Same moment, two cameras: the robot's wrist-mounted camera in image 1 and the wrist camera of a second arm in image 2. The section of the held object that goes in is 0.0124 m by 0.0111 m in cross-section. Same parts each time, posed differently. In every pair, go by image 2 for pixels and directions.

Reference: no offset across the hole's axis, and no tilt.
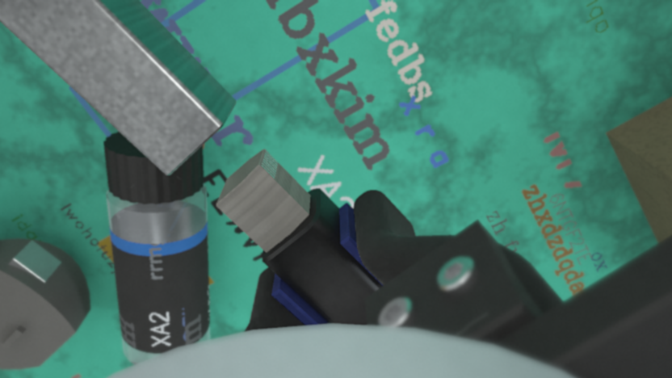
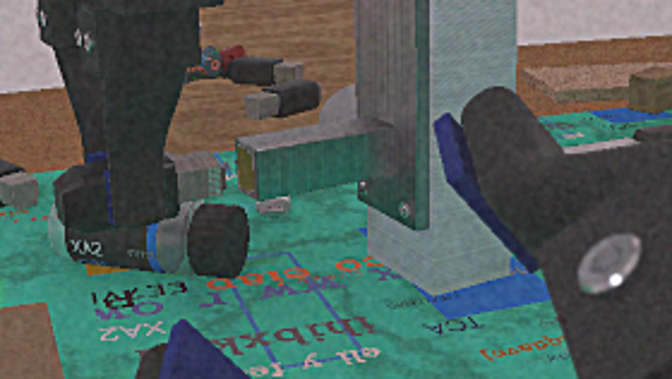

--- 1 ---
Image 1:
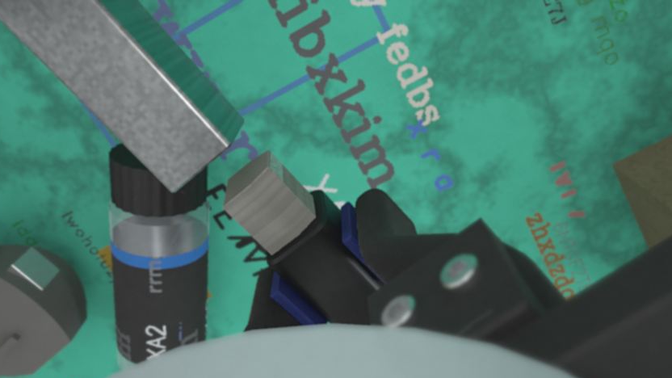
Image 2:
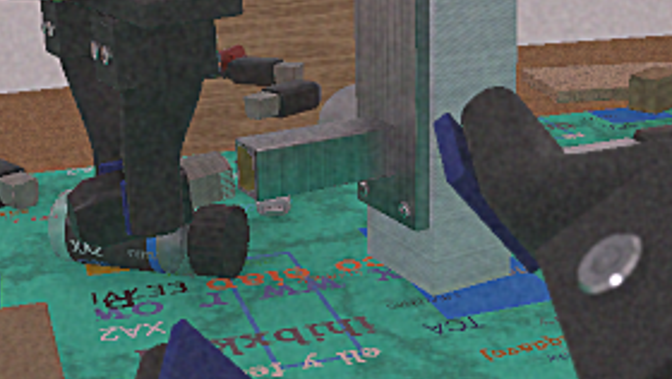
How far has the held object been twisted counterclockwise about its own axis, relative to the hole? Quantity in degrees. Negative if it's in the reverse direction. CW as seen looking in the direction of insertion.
-4
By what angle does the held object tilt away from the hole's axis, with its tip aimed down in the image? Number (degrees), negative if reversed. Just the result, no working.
-5
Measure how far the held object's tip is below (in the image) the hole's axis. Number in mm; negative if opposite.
0.8
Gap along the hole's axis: 7.1 mm

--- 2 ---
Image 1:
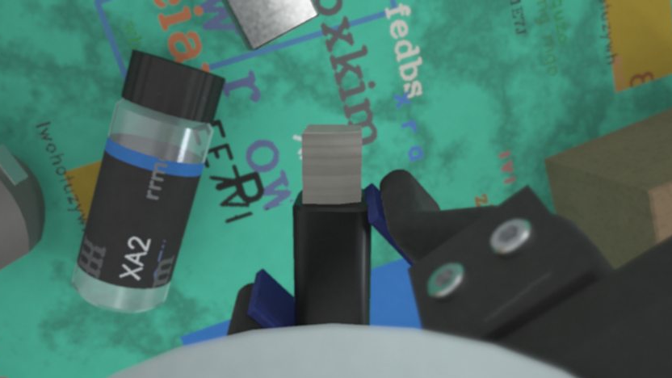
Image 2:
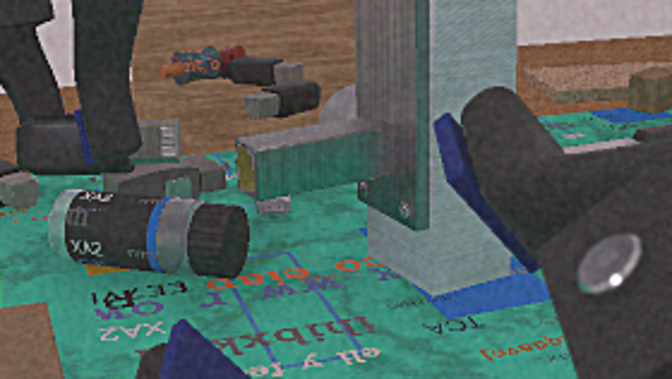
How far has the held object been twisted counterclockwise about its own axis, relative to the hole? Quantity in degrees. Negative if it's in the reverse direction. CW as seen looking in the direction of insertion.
15
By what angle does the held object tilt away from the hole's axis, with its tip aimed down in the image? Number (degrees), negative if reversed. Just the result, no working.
8
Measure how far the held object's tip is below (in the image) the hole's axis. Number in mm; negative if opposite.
-11.4
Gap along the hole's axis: 19.7 mm

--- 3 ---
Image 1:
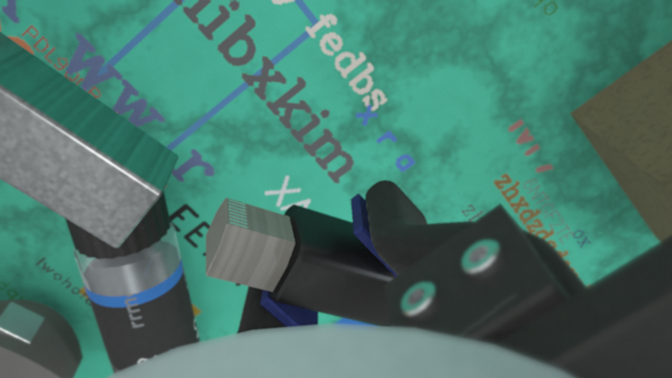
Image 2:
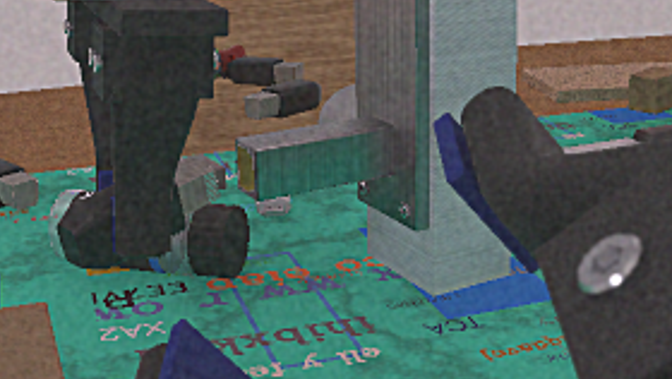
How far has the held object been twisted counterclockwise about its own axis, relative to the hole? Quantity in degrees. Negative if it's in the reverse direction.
0
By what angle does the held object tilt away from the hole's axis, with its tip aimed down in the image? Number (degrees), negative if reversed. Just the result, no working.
-13
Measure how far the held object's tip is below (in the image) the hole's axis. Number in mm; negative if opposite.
0.8
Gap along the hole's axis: 13.4 mm

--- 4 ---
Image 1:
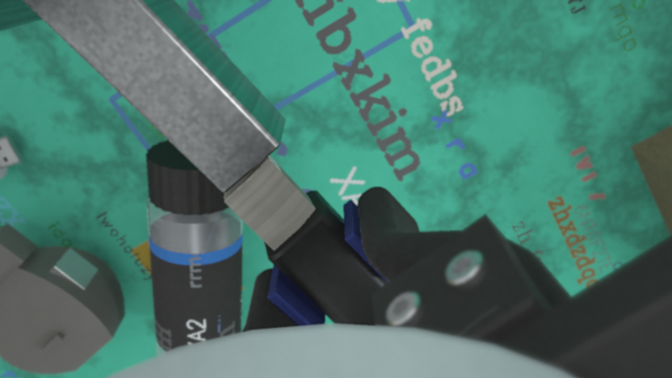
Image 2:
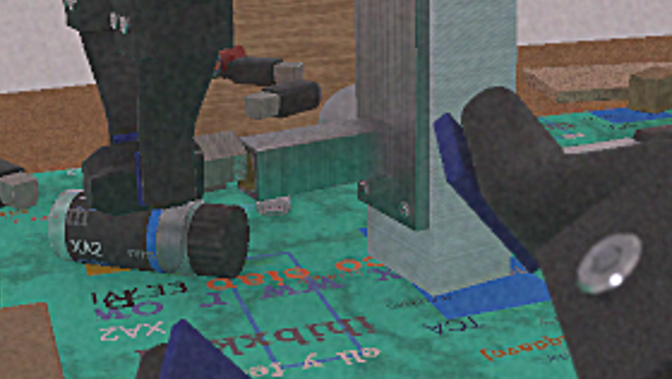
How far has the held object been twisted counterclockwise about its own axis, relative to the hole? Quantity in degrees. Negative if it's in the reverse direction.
-14
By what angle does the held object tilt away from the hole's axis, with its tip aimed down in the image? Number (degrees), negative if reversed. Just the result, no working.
0
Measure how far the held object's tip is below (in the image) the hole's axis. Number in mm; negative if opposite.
-4.0
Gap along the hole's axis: 0.4 mm

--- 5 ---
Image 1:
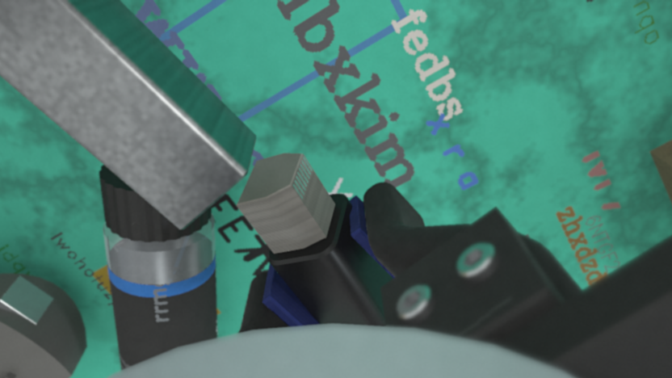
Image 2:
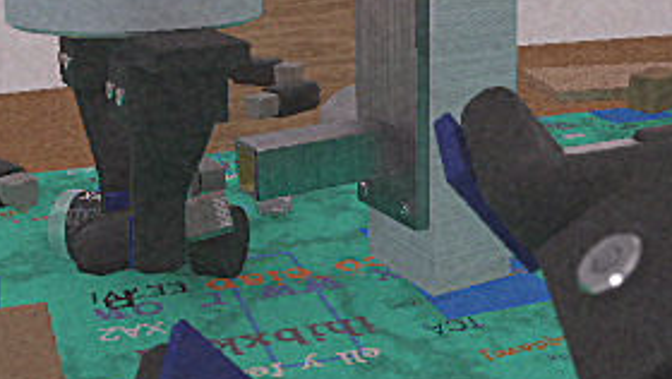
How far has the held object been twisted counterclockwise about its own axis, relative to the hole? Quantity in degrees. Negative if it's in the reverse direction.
21
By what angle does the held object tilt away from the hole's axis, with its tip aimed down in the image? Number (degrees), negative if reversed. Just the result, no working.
-5
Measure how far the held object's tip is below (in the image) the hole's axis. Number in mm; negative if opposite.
10.5
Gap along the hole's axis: 7.4 mm
